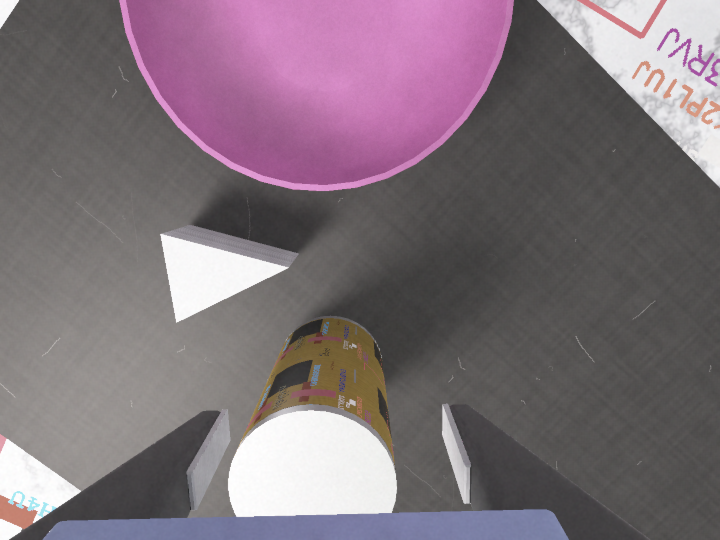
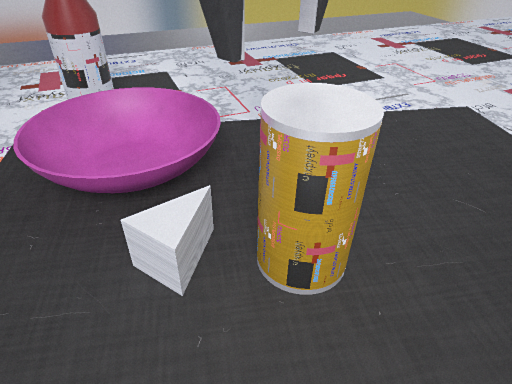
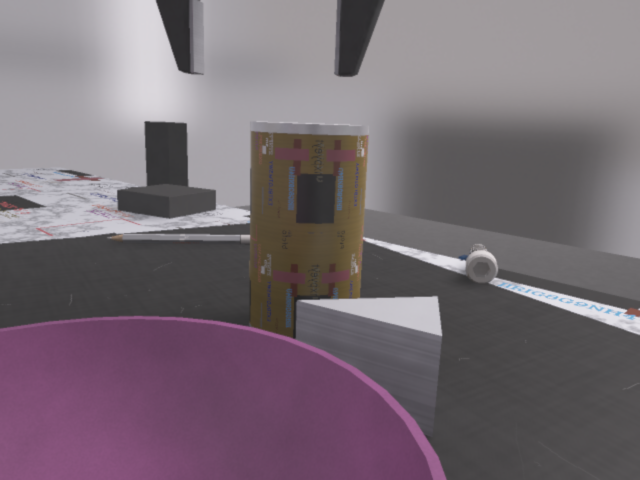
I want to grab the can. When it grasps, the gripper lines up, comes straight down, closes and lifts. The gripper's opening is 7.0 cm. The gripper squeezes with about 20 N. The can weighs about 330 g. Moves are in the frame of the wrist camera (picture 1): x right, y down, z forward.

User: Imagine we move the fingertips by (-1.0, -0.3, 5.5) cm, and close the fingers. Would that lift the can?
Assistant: No.

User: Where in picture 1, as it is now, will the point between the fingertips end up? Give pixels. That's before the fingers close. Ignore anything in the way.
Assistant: (318, 375)

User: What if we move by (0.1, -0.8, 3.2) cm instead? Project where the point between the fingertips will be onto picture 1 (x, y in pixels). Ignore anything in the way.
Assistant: (343, 376)

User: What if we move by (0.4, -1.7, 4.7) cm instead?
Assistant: (351, 347)
